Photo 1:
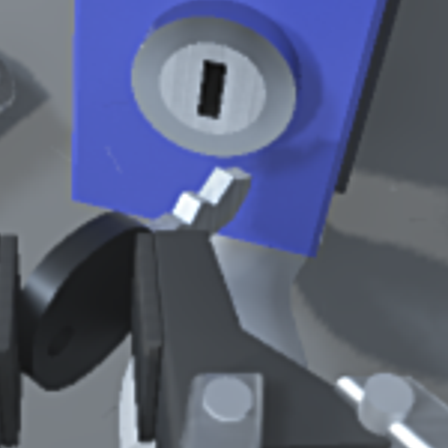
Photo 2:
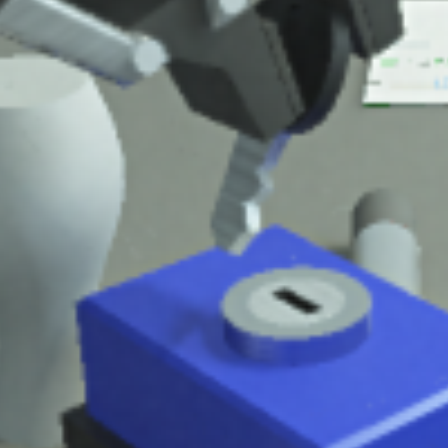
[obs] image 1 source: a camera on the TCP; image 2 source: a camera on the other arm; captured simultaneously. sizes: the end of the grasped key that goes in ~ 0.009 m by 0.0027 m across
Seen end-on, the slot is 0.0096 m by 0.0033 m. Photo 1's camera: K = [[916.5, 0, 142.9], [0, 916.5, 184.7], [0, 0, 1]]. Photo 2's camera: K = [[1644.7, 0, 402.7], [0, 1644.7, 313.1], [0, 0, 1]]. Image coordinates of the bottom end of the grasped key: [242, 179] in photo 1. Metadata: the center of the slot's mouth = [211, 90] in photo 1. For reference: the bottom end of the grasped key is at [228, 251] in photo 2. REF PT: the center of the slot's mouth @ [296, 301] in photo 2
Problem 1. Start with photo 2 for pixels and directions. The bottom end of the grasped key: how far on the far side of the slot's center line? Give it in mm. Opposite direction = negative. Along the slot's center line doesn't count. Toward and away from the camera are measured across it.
1.8

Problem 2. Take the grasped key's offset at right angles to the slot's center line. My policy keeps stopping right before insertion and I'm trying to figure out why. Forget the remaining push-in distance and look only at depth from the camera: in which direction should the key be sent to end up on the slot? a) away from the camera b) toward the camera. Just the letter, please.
b
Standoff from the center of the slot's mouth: 8.5 mm
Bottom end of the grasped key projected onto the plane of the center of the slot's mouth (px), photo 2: [231, 299]
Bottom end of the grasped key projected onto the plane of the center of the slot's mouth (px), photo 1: [253, 142]

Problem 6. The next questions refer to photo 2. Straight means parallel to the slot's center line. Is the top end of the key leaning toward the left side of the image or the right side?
Right side

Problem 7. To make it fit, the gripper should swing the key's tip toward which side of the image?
Right
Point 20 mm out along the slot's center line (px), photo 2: [291, 184]
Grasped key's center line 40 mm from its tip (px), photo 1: [27, 349]

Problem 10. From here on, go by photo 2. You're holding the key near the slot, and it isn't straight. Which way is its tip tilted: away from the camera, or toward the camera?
toward

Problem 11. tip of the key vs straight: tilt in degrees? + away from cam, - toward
-16.5°
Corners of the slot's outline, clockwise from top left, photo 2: [268, 294], [285, 287], [324, 308], [307, 315]
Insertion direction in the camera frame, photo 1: [0.26, -0.63, 0.73]
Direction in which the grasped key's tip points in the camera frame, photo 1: [0.66, -0.48, 0.58]
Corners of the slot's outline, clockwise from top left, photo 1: [203, 59], [227, 63], [219, 119], [196, 115]
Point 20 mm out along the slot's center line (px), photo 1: [177, 181]
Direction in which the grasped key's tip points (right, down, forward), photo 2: [-0.32, 0.93, 0.17]
